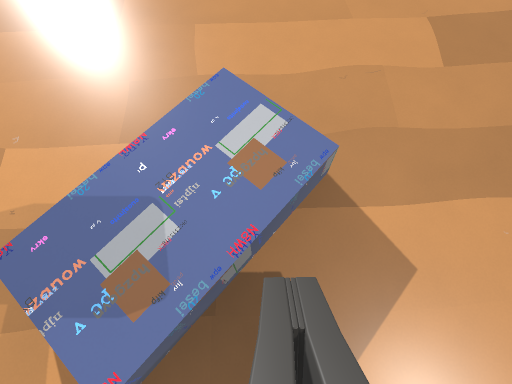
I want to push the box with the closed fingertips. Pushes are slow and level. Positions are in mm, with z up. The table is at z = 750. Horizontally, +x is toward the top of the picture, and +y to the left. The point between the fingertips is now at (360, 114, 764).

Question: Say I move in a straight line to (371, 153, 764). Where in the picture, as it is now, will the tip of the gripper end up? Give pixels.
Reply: (179, 271)

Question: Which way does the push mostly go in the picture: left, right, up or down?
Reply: left

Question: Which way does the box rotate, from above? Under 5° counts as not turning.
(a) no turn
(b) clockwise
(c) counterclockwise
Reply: b

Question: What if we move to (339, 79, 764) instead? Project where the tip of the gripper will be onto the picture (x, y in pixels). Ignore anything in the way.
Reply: (405, 376)

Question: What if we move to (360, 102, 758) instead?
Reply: (321, 305)

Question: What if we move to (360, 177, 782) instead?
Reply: (77, 300)
